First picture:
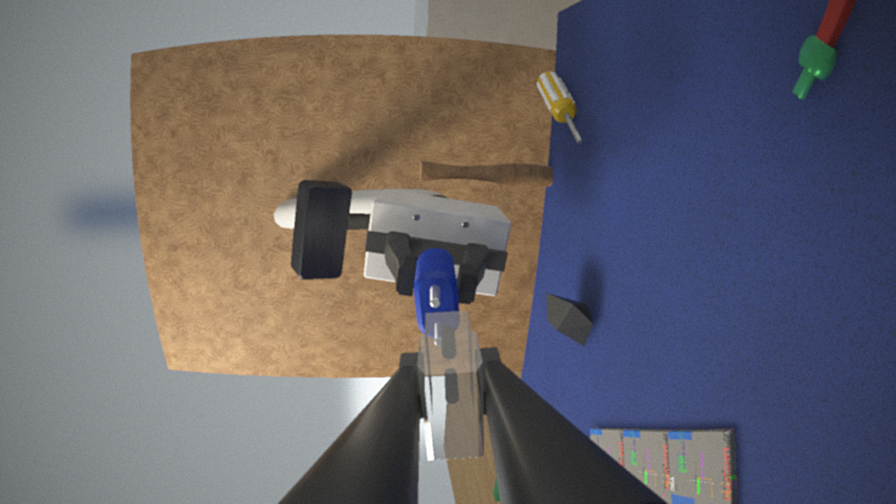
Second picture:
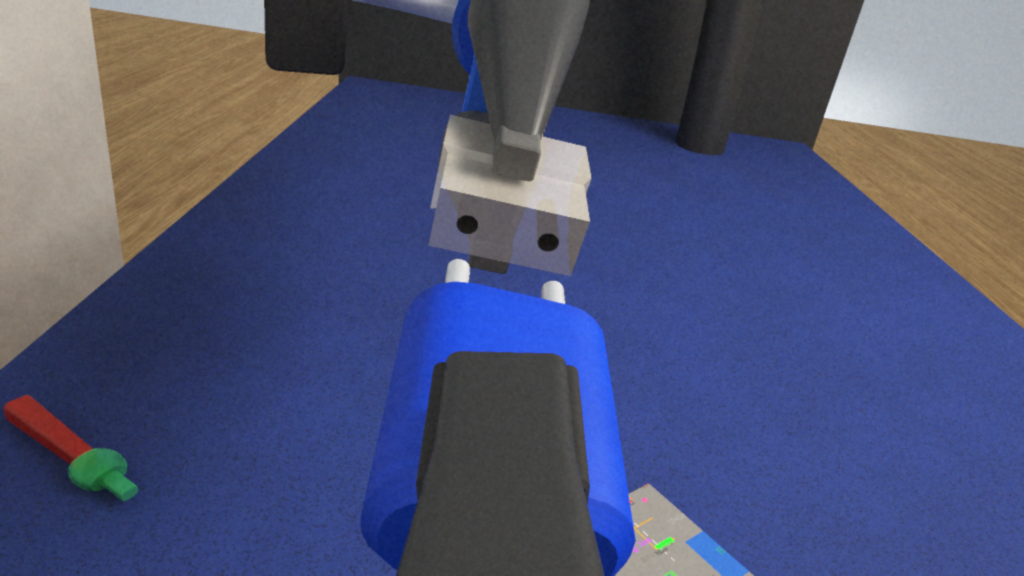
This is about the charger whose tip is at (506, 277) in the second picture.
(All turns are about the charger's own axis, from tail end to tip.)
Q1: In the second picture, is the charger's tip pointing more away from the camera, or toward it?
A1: Away

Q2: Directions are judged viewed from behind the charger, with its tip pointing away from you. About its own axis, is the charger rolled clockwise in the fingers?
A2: Yes

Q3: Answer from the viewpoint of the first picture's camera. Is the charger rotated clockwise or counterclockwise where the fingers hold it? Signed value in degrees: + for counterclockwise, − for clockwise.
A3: 14
